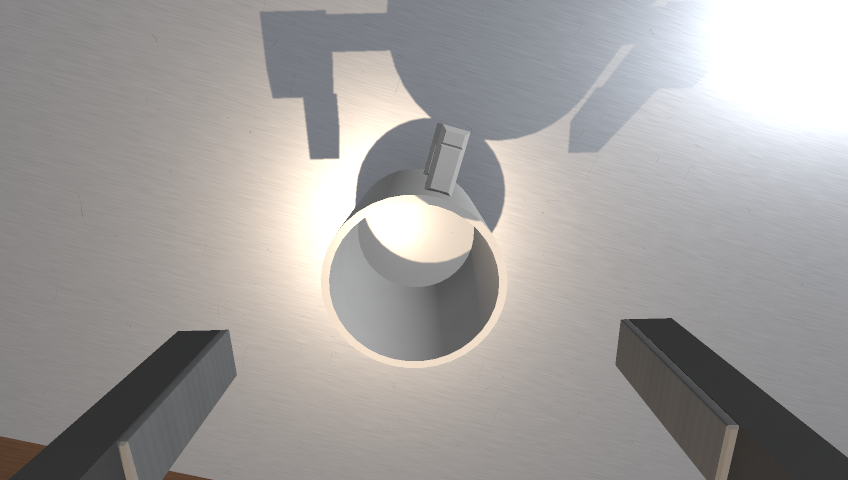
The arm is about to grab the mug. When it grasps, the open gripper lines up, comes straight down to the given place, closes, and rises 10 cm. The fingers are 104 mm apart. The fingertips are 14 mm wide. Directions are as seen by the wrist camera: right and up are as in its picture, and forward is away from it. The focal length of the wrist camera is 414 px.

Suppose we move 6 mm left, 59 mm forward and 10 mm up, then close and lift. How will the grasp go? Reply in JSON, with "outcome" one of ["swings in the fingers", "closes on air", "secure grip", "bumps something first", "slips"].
{"outcome": "closes on air"}
